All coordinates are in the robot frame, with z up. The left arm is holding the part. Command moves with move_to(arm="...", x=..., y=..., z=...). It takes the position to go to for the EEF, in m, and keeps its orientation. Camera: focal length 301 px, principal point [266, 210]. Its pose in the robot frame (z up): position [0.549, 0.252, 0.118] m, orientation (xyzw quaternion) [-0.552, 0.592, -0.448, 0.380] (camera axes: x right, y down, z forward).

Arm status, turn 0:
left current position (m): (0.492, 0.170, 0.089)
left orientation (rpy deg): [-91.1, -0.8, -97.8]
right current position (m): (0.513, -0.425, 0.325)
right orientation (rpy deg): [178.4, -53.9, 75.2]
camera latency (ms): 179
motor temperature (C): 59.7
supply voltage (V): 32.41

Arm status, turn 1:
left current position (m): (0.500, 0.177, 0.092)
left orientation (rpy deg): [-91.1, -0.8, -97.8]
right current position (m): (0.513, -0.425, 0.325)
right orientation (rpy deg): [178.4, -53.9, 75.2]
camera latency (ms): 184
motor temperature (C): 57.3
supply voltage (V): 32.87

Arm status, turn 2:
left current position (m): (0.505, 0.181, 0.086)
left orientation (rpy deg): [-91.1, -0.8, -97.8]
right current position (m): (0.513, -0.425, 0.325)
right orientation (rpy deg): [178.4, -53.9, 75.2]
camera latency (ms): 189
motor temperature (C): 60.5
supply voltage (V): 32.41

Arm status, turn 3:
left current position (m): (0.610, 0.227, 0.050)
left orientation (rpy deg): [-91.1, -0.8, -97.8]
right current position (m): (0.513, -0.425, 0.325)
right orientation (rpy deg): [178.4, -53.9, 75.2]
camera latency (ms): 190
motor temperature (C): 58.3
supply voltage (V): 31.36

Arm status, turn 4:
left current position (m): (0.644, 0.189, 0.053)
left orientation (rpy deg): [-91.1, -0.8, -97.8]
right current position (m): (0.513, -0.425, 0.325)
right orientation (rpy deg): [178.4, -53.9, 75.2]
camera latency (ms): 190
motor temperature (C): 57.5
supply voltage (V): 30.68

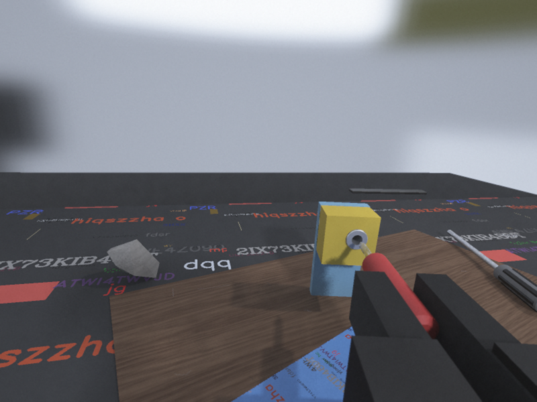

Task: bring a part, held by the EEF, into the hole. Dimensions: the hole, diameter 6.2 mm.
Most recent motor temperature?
57.5 C
